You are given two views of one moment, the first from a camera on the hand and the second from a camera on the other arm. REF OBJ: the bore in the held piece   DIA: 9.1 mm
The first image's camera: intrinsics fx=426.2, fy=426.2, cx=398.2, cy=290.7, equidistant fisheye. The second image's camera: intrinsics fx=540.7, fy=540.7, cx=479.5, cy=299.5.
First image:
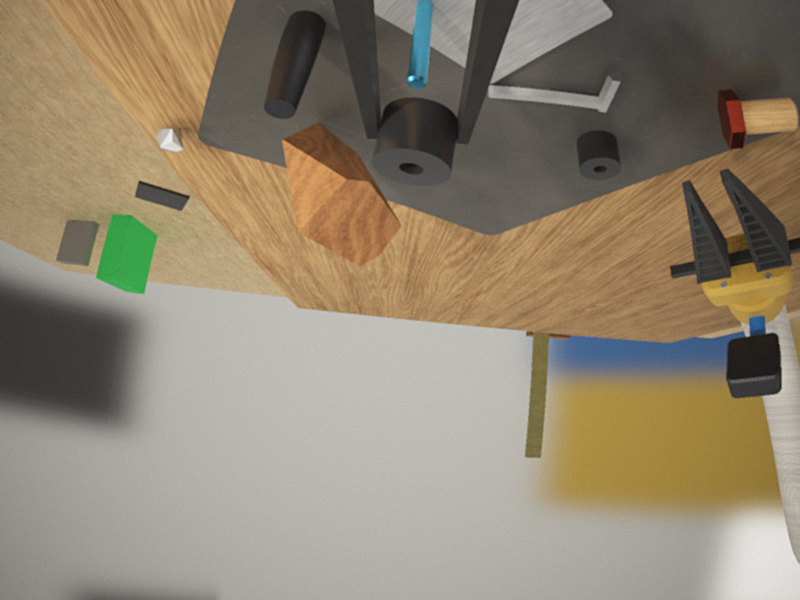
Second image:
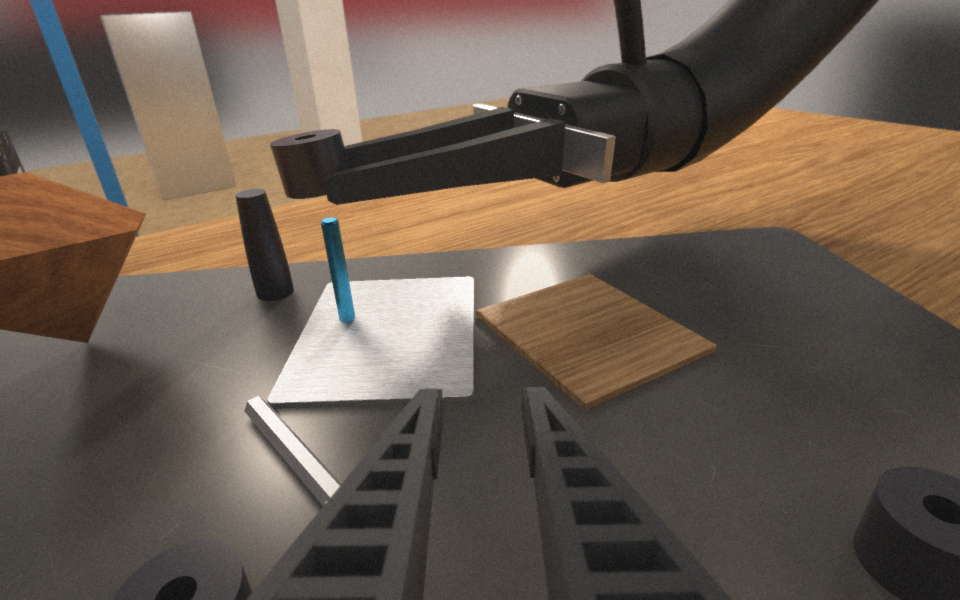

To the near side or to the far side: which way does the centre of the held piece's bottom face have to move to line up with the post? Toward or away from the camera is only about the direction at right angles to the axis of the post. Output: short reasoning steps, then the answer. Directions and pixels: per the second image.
The second image: leading end at [319, 188], post at [329, 219]
The first image: leading end at [420, 119], post at [416, 84]
Let g be the gap along the axis, d the offset away from the second image's camera, and s the offset to the right in the second image
s ≈ -1.5 mm
In the second image it looks 13.9 mm out along the axis: 0.94 g + 0.33 d = 13.9
In the first image it looks 2.8 mm across the axis (right is positive): -0.96 d + 0.3 s = 2.8
Solving: g = 16.0 mm, d = -3.4 mm
So: far side
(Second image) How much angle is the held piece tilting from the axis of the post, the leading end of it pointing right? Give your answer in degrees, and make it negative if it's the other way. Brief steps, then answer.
Leading end at [319, 188]
20 mm back along its center line: [306, 141]
If it were straight, that would be at [311, 141]
The difference has a component of 4.3 px left
At about 2.49 px/mm, that's 4.3 / 2.49 = 1.7 mm
Its back end leans asin(1.7 / 20) = 5° that way, so its leading end points right
So: 5
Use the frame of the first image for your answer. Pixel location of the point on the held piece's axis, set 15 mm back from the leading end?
[414, 152]
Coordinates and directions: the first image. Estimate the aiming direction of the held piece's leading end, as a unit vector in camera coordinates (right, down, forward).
[0.17, -0.97, 0.17]
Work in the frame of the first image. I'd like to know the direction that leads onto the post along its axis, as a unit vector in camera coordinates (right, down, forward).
[0.10, -0.97, 0.23]
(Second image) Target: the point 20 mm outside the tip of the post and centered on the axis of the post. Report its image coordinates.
[321, 176]
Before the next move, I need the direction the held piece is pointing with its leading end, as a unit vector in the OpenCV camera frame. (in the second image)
[0.14, 0.88, 0.46]
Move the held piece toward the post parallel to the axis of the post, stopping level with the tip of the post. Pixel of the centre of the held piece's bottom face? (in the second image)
[326, 222]
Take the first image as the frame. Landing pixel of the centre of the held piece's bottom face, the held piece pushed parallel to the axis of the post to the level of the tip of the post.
[423, 88]
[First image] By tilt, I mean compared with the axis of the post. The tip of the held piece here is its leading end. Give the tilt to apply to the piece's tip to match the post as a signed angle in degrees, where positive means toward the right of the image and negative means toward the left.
-4°
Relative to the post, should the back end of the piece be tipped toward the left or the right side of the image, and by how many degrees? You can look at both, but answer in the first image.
Toward the right side, 4 degrees
